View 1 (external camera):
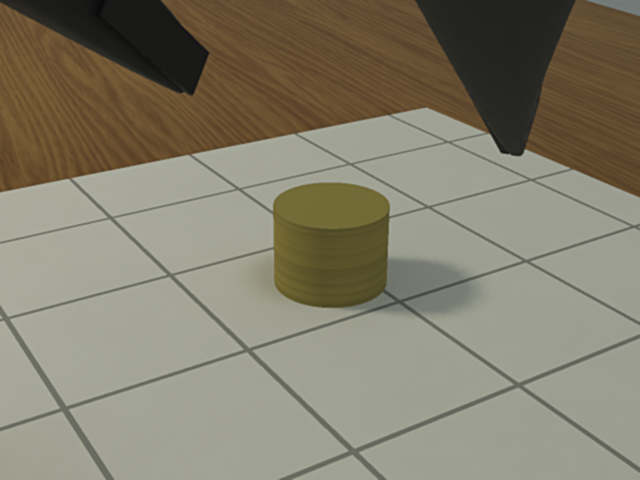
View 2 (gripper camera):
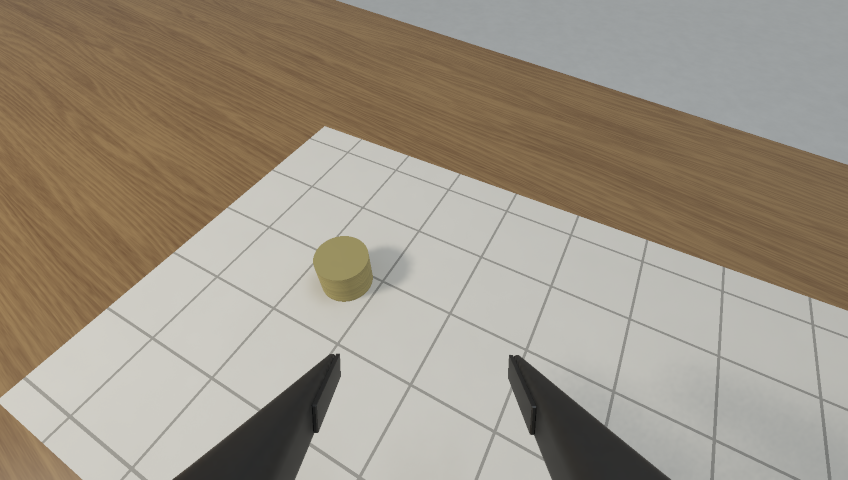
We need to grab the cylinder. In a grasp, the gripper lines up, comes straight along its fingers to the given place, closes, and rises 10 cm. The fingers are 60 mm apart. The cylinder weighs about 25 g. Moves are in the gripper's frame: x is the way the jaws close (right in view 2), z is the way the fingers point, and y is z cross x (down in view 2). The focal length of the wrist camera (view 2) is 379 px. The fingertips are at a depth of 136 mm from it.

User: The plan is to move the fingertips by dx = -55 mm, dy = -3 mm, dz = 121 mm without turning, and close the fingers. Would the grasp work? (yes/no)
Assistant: yes

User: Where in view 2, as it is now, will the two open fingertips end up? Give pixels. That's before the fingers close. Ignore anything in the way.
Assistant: (298, 267) and (387, 267)

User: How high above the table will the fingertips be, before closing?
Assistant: 20 mm
